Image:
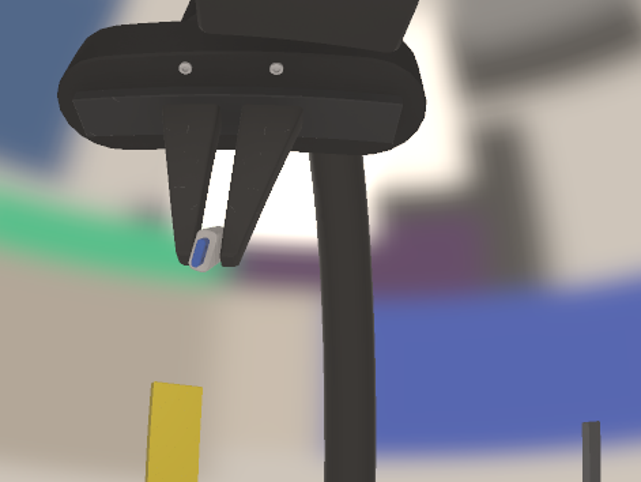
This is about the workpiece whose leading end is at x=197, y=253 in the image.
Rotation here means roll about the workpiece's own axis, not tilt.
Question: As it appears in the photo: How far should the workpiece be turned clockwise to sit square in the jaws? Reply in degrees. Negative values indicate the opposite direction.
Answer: -16
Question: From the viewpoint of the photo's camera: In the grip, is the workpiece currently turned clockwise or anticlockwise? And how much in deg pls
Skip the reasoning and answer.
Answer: Clockwise, 16°
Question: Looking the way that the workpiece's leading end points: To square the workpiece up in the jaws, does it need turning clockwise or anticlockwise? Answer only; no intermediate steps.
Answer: Clockwise
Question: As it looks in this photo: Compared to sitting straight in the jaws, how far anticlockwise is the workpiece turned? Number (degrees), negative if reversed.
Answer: -16
